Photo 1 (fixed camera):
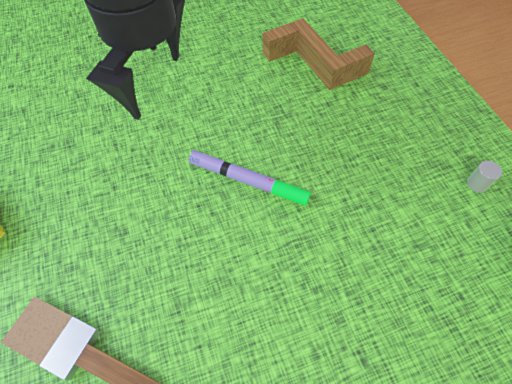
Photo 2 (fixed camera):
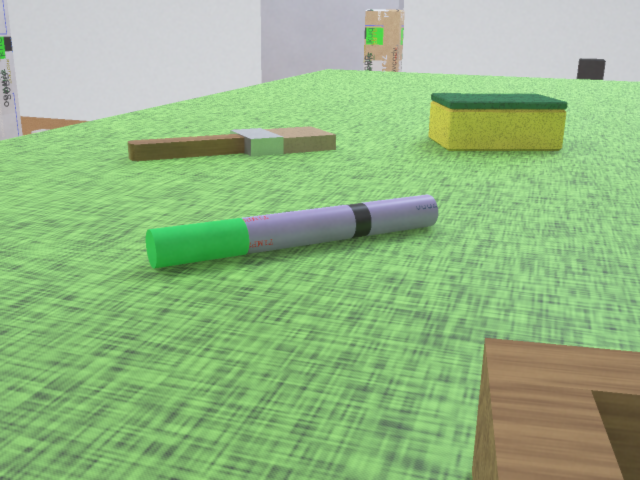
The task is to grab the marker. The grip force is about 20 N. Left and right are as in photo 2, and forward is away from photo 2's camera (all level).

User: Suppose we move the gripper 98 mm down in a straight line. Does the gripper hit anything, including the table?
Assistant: No
